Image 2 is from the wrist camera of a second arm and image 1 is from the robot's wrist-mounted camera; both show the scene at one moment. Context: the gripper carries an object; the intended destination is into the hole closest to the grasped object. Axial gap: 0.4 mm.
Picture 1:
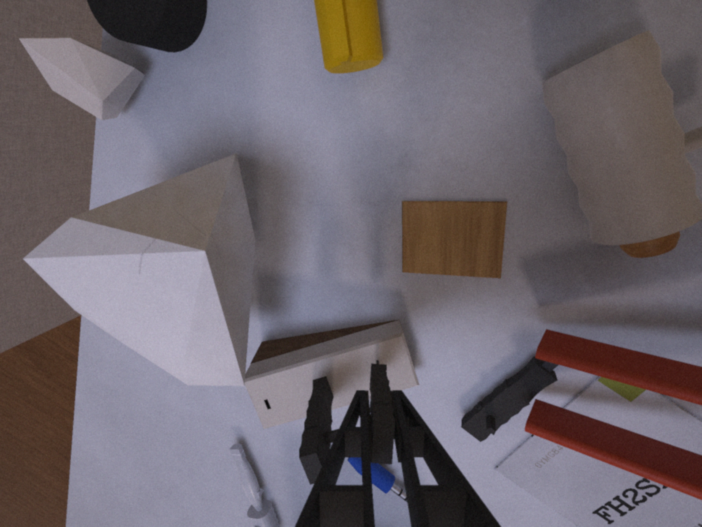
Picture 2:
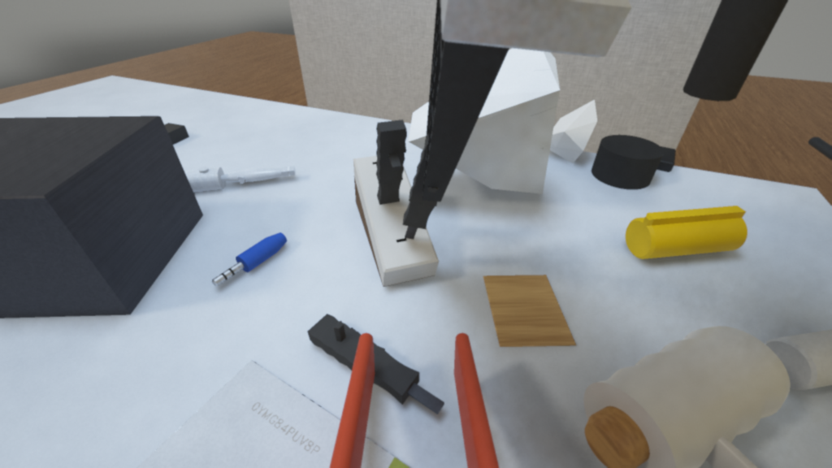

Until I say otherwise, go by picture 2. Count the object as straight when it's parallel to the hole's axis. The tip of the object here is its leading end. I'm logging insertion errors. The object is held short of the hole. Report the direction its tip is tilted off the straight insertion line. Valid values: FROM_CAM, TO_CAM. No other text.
TO_CAM
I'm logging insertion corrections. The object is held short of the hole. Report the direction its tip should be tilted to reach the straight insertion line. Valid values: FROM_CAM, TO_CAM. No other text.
FROM_CAM
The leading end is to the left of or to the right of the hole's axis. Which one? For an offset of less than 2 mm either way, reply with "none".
right
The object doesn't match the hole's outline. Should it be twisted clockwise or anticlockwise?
anticlockwise
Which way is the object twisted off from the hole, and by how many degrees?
Clockwise, 21°
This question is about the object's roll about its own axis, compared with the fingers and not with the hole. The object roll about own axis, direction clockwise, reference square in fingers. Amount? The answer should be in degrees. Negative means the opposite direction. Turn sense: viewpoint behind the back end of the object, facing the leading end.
3
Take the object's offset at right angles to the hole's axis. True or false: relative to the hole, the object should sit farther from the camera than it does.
False
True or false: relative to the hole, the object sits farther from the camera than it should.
True
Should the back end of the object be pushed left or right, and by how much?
Left, 7°
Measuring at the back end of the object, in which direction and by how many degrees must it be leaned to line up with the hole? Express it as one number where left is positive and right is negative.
+7°
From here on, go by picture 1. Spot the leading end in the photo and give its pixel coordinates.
(377, 365)
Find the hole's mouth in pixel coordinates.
(380, 371)
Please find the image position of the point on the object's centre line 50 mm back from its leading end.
(382, 437)
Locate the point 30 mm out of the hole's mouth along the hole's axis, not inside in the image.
(387, 420)
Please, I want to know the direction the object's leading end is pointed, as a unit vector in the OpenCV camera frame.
[0.04, -0.12, 0.99]
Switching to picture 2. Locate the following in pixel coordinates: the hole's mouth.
(401, 240)
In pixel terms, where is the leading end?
(409, 237)
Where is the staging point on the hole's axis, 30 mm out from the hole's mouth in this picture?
(406, 194)
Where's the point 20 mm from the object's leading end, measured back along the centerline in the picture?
(419, 208)
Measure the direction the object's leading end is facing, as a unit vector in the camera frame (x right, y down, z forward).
[-0.21, 0.59, 0.78]
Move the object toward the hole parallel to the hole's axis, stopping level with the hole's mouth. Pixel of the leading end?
(409, 238)
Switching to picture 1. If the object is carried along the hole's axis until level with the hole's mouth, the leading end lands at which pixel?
(377, 364)
